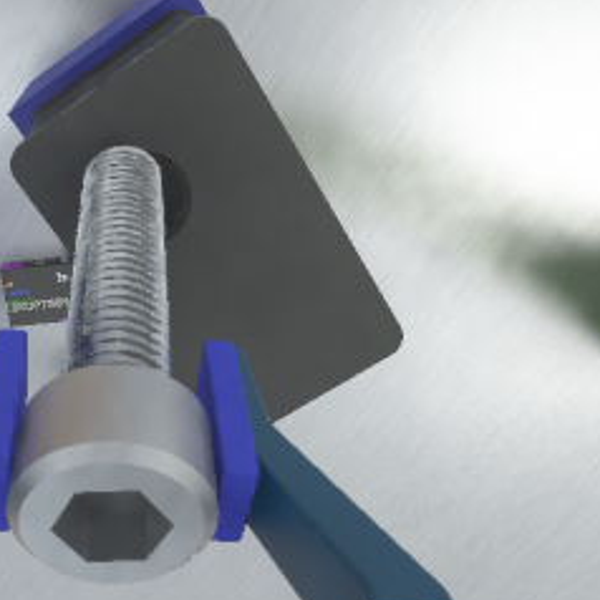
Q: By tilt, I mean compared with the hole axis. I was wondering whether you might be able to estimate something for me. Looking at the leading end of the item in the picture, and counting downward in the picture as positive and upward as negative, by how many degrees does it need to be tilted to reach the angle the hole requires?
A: +14°

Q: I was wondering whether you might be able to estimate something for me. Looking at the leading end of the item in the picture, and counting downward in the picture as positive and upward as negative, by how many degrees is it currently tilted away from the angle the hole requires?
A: -14°

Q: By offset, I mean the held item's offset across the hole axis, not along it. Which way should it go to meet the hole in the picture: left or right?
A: Right

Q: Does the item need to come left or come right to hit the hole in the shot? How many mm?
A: Right, 5.2 mm

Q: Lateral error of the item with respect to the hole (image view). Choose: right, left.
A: Left

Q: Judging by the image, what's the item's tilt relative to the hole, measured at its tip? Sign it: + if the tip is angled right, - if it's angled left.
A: 2°

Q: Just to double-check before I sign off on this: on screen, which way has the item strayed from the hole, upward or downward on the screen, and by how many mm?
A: Upward, 5.8 mm

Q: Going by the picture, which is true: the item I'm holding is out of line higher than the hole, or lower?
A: higher

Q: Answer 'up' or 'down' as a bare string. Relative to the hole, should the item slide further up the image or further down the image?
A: down
